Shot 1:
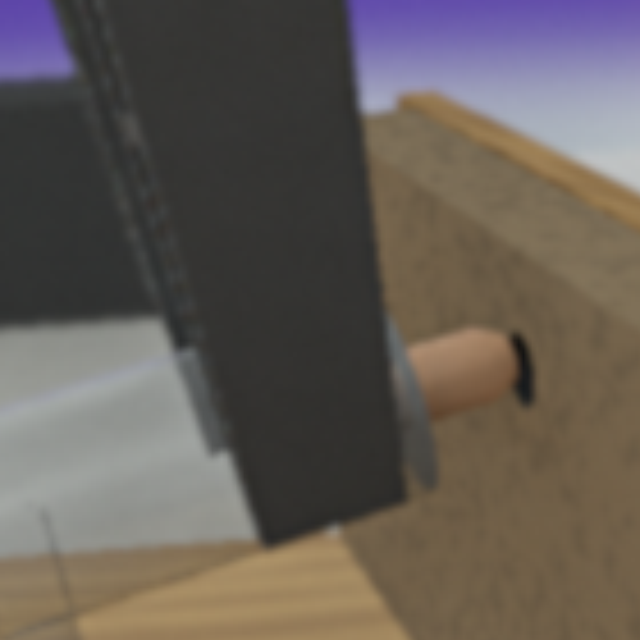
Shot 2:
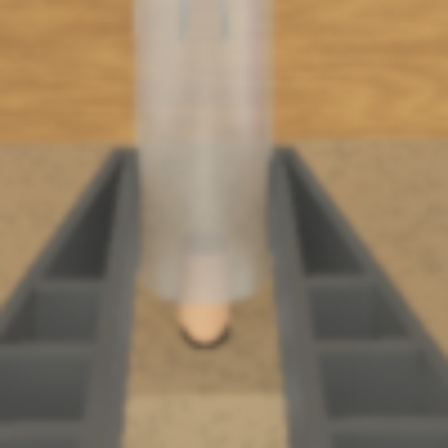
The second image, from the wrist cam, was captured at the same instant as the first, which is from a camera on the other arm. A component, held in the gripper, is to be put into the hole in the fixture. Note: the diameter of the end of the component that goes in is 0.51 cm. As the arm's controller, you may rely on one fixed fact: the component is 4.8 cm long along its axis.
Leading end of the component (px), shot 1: [507, 356]
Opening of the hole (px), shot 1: [521, 370]
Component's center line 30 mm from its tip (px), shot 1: [83, 496]
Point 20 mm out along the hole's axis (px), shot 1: [236, 410]
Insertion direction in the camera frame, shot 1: [0.97, -0.09, 0.24]
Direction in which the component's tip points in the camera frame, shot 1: [0.94, -0.27, 0.21]
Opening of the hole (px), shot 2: [205, 331]
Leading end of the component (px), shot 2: [204, 332]
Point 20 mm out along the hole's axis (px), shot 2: [204, 186]
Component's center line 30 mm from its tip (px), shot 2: [203, 77]
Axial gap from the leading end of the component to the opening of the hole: 1.0 mm
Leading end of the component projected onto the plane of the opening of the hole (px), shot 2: [204, 339]
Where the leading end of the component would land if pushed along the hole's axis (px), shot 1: [521, 354]
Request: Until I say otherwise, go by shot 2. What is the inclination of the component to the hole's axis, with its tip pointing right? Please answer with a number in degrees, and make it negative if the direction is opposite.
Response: 0
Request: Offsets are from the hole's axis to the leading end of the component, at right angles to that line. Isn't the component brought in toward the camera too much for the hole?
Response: Yes
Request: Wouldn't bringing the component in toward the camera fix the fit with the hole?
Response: No
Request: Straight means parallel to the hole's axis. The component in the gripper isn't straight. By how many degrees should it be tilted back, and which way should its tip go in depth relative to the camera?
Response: 10°, tip away from the camera
